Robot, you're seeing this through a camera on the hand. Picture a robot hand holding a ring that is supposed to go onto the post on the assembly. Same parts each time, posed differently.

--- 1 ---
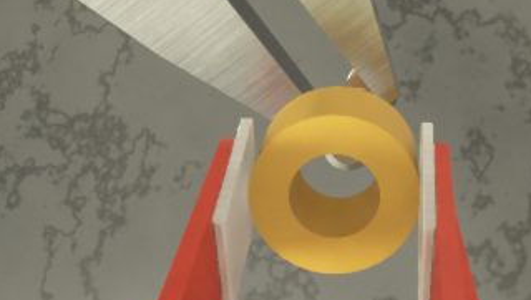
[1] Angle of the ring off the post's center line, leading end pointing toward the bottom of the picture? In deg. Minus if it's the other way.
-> -9
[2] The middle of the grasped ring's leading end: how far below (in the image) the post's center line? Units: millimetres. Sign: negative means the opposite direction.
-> 1

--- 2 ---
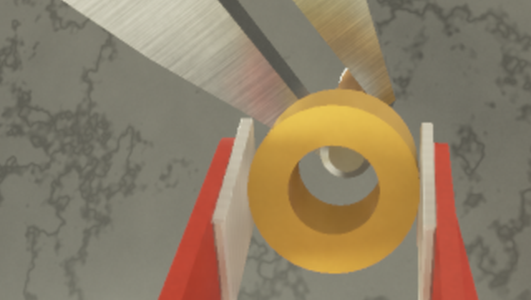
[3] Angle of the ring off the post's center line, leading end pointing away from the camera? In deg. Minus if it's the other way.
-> 0
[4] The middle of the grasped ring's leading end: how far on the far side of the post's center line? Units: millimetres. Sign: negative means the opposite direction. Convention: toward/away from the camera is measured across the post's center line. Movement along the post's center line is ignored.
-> 2

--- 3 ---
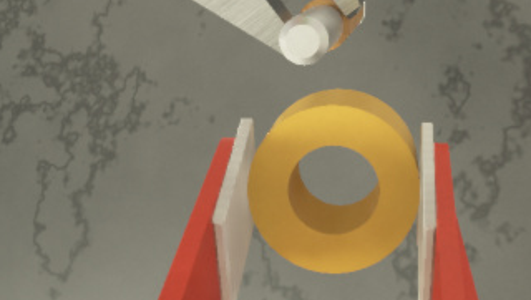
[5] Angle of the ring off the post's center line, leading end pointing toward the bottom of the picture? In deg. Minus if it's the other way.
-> 0
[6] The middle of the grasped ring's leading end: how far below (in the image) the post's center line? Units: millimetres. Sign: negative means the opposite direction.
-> 19

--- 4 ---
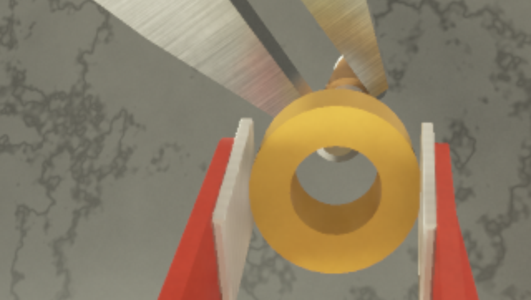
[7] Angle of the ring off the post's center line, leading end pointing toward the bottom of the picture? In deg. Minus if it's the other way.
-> -1
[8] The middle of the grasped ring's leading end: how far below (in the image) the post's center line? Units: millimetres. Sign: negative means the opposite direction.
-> 4
